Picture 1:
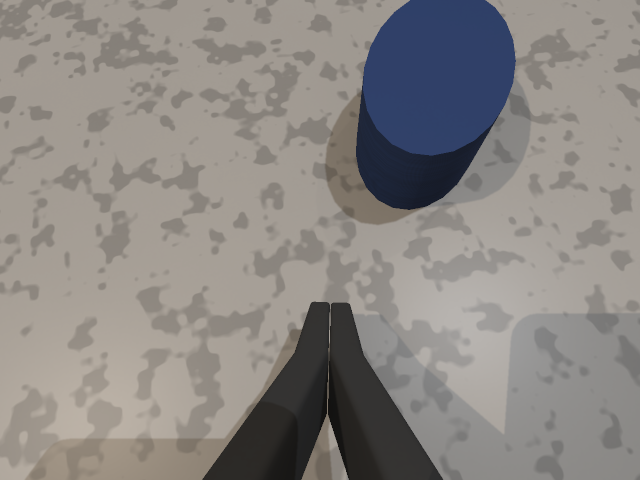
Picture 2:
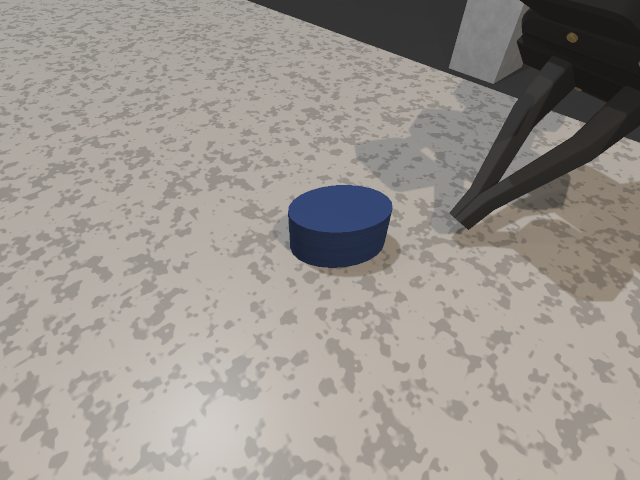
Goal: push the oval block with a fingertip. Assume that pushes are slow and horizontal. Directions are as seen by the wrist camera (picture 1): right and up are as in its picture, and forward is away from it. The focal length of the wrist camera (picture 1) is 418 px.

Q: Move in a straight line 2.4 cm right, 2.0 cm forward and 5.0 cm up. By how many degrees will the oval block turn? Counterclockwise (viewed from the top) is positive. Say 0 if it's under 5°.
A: 0

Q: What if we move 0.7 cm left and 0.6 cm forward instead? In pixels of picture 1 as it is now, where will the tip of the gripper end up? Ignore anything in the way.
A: (298, 327)

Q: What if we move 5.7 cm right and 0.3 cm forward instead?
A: (575, 330)

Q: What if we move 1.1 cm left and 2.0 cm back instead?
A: (271, 357)

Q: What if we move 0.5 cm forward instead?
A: (328, 328)
